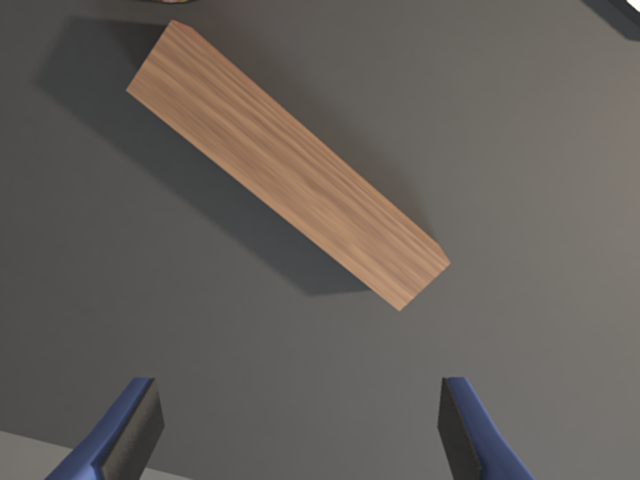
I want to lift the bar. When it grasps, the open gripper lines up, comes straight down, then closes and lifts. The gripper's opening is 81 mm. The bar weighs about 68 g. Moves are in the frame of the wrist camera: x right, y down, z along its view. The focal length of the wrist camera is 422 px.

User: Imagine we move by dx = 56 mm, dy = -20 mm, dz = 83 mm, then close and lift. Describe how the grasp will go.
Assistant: A finger catches its edge, and pushes it aside.
